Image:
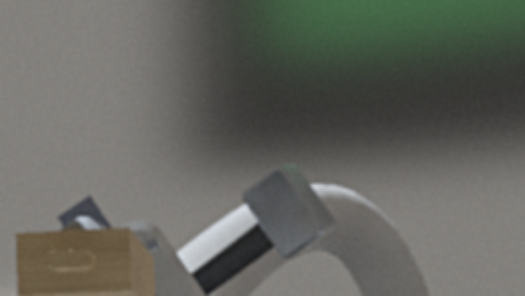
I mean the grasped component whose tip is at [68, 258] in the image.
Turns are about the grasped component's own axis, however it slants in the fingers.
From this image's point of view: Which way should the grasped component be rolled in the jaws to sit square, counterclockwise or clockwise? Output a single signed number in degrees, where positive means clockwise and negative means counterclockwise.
-31.6
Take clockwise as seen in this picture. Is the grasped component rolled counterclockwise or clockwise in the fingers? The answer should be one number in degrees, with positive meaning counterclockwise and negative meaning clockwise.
-31.6
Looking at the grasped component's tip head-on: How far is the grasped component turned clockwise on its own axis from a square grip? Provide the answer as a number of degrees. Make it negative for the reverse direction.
+31.6
